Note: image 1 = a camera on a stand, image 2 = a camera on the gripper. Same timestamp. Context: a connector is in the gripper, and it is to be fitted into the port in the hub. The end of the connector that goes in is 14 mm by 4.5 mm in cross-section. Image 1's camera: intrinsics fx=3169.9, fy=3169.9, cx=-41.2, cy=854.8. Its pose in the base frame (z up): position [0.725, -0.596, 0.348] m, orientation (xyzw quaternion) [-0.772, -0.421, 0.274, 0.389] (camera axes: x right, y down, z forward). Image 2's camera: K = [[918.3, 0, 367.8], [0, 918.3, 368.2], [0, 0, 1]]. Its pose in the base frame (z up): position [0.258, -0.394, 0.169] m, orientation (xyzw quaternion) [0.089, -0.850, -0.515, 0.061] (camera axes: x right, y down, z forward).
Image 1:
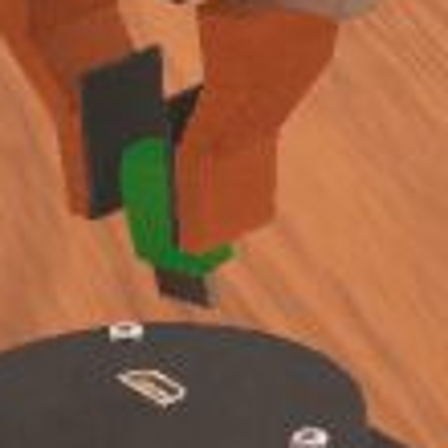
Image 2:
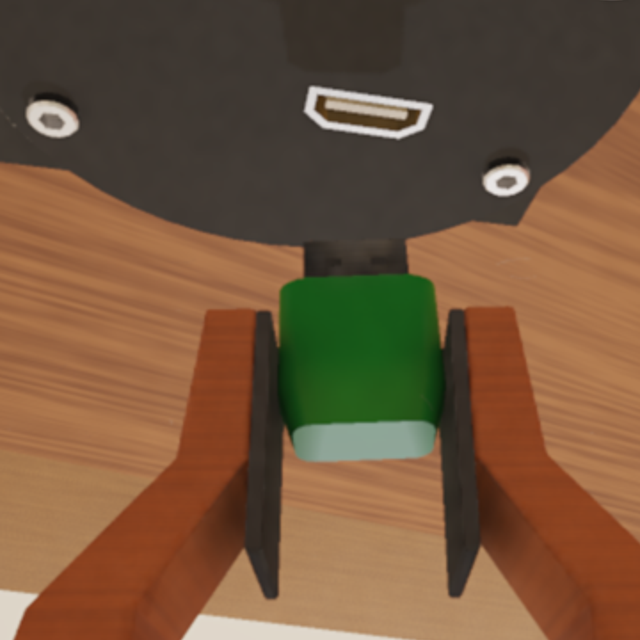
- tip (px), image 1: [192, 297]
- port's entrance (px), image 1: [155, 385]
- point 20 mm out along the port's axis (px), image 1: [148, 290]
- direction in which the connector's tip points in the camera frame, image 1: [0.23, 0.77, 0.60]
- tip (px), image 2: [354, 249]
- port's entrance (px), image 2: [366, 114]
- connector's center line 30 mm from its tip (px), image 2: [363, 434]
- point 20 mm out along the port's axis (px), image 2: [368, 234]
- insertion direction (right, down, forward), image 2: [-0.01, -0.89, 0.46]
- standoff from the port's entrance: 15.4 mm
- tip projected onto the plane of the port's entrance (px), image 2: [354, 162]
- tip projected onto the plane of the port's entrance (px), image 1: [197, 370]
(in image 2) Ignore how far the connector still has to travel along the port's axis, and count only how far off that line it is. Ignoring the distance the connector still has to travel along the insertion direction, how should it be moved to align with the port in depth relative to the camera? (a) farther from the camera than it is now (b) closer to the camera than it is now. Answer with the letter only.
b
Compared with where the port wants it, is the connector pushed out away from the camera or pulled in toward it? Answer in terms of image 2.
Pushed out
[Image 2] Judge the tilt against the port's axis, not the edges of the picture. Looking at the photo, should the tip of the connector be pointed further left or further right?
It should be pointed further right.
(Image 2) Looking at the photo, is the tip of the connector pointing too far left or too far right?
It's pointing too far left.
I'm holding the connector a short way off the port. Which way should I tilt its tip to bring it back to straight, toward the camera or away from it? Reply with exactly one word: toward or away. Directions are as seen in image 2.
toward
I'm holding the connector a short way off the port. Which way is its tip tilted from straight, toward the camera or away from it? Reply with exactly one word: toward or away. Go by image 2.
away
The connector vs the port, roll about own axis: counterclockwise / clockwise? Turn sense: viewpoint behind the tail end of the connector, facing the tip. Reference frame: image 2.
counterclockwise
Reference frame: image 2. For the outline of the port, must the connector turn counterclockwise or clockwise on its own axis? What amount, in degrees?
clockwise, 12°
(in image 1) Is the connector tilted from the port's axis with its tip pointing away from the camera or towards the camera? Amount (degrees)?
away, 5°
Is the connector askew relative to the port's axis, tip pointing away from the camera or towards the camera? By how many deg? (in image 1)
away, 5°
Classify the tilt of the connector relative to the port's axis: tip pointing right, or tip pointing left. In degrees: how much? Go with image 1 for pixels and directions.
right, 7°
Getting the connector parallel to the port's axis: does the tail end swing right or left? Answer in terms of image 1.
right
